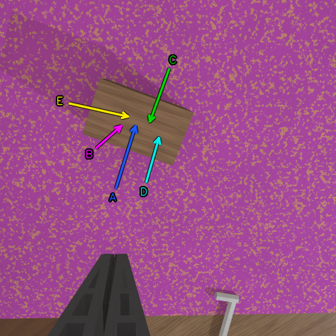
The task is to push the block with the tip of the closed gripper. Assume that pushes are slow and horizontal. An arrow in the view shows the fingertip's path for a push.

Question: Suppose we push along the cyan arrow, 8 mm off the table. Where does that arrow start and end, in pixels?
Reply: From (146, 181) to (158, 137)

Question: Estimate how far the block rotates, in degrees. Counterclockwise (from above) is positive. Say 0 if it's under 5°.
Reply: 26
